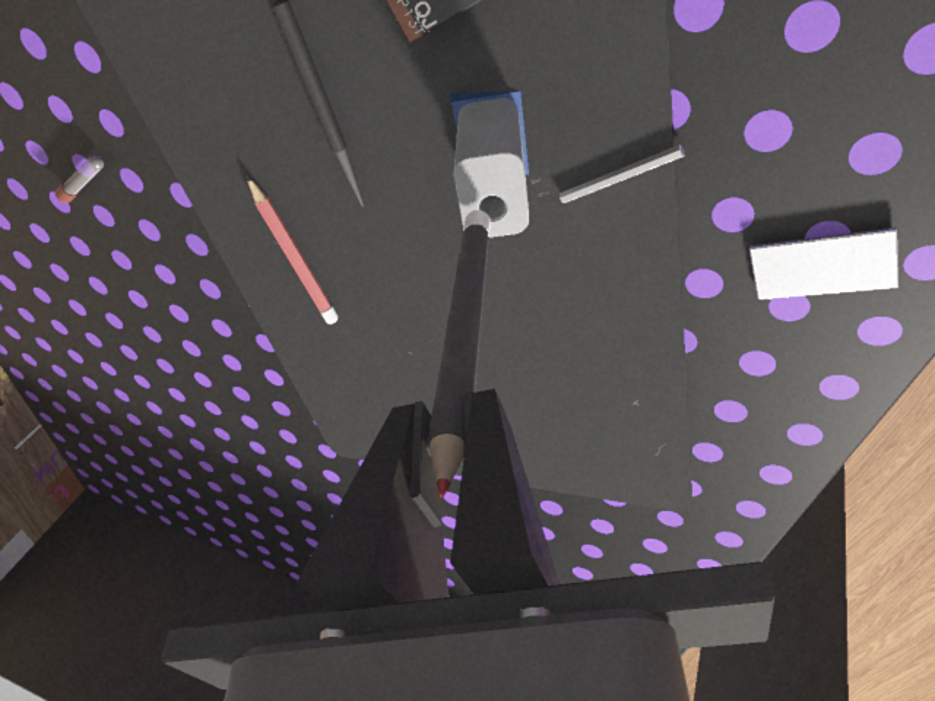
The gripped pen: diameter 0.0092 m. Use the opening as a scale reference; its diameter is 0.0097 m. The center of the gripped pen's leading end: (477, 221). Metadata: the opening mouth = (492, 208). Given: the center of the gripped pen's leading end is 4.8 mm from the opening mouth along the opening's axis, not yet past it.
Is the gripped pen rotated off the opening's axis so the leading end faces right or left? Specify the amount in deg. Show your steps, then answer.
Leading end at (477, 221)
50 mm back along its center line: (469, 287)
If it were straight, that would be at (475, 306)
The difference has a component of 6.6 px left
At about 3.32 px/mm, that's 6.6 / 3.32 = 2.0 mm
Its tail end leans asin(2.0 / 50) = 2° that way, so its leading end points right
Final answer: 2° right

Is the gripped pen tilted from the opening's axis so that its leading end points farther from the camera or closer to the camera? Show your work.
Leading end at (477, 221)
50 mm back along its center line: (469, 287)
If it were straight, that would be at (475, 306)
The difference has a component of 17.7 px closer to the camera
At about 2.66 px/mm, that's 17.7 / 2.66 = 6.7 mm
Its tail end leans asin(6.7 / 50) = 8° that way, so its leading end points farther from the camera
Final answer: farther

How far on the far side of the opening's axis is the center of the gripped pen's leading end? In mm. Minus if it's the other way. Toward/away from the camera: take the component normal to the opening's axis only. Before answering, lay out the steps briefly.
Leading end at (477, 221), opening at (492, 208)
Gap along the axis ≈ 4.8 mm
Pushed straight in, it lands at (477, 214)
Its miss has a component of 5.9 px farther from the camera
Scale that way ≈ 2.44 px/mm
Offset = 5.9 / 2.44 = 2.4 mm
Final answer: 2.4
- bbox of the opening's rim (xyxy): [479, 196, 505, 220]
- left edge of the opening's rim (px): (479, 208)
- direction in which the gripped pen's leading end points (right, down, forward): [0.08, -0.56, 0.82]
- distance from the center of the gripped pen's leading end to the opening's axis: 5.8 mm
